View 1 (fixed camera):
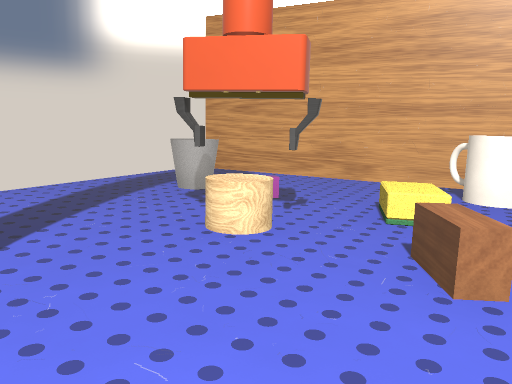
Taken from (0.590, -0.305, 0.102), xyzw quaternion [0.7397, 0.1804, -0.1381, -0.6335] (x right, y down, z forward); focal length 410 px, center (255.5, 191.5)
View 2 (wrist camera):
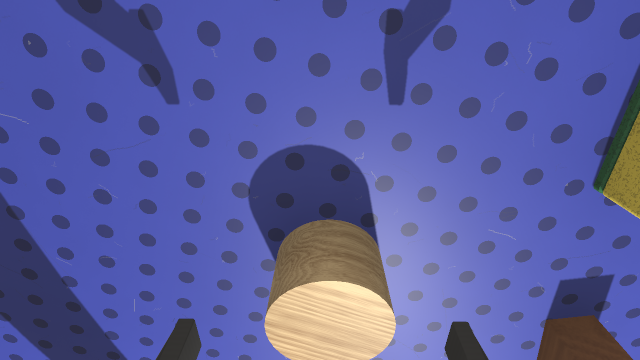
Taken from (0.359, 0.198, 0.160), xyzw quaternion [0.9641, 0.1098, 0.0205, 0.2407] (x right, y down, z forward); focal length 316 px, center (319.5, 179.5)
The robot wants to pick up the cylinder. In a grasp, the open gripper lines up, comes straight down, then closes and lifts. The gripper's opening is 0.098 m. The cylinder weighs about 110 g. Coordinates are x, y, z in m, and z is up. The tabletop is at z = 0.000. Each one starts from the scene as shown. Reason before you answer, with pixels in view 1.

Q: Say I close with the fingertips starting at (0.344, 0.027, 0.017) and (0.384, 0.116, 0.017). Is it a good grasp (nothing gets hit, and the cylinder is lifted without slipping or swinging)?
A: Open fingertips: (180, 209) and (255, 200)
Their height above the table: 0.017 m
Way in: clear.
The fingers overlap it by 0.034 m from their tips.
They meet a corner or a slope.
That's too steep for friction to hold.
Answer: No.

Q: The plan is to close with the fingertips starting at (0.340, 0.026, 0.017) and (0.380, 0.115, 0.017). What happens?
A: Open fingertips: (176, 209) and (252, 200)
Their height above the table: 0.017 m
Way in: clear.
The fingers overlap it by 0.034 m from their tips.
They meet a corner or a slope.
That's too steep for friction to hold.
Answer: It slips out as the fingers close.
